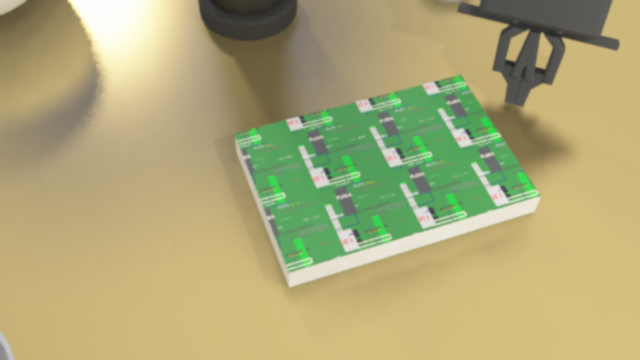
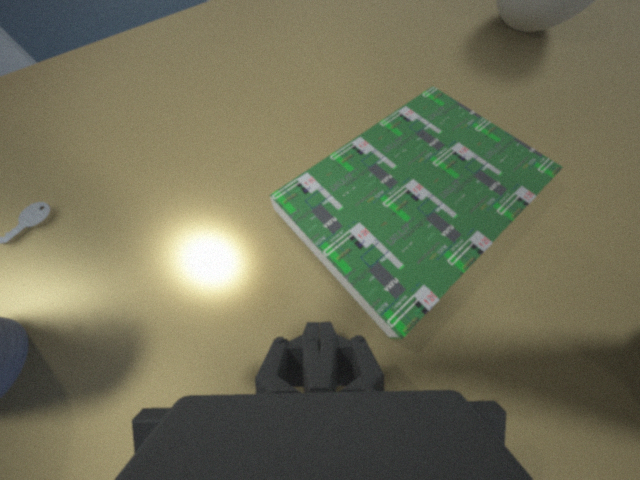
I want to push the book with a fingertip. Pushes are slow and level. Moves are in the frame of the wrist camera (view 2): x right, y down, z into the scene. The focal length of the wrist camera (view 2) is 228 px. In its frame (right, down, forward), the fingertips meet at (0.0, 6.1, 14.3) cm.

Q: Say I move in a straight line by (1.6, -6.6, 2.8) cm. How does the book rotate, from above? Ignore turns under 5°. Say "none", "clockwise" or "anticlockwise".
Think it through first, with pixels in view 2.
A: The push goes from (319, 337) to (340, 233).
In view 2, it goes mostly up.
The center of mass is at (415, 189).
The push's line passes left of the center of mass.
Pushing up, left of the center of mass, turns it clockwise.
Answer: clockwise
